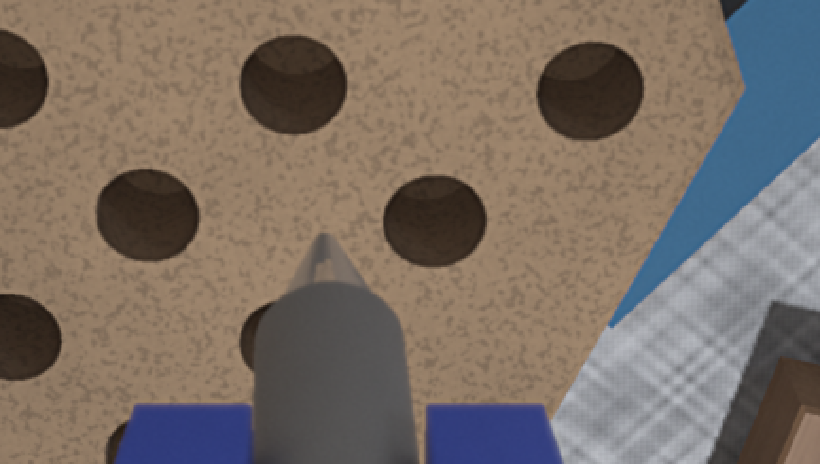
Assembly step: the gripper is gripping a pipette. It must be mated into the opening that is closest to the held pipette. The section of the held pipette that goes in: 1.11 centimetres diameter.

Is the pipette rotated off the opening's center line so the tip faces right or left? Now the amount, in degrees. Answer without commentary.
Left, 1.5°

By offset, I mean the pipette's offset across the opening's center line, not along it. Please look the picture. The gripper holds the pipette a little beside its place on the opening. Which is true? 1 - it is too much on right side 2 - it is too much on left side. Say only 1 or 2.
1

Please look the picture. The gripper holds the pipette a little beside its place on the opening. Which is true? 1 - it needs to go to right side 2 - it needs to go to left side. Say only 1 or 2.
2

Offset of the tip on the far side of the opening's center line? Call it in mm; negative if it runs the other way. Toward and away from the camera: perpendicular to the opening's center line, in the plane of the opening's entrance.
4.0
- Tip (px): x=324, y=243
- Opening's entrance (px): x=293, y=85
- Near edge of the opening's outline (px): x=294, y=34
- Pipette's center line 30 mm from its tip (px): x=333, y=421
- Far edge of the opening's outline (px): x=291, y=135
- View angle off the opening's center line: 22.2°
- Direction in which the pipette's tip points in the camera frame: [-0.03, -0.46, 0.89]
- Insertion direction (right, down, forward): [0.00, -0.45, 0.89]
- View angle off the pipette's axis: 28.0°
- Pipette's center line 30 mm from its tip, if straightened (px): x=323, y=417
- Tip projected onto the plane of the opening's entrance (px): x=325, y=121
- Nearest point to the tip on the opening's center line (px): x=287, y=203
